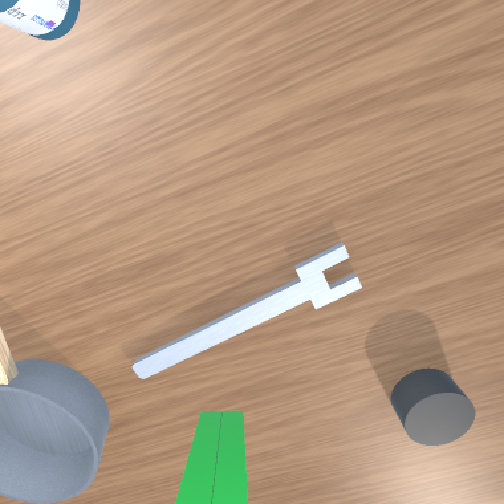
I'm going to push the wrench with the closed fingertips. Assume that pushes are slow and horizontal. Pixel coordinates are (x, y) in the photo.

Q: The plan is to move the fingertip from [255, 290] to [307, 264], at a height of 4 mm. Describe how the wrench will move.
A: It slides along with almost no turn.
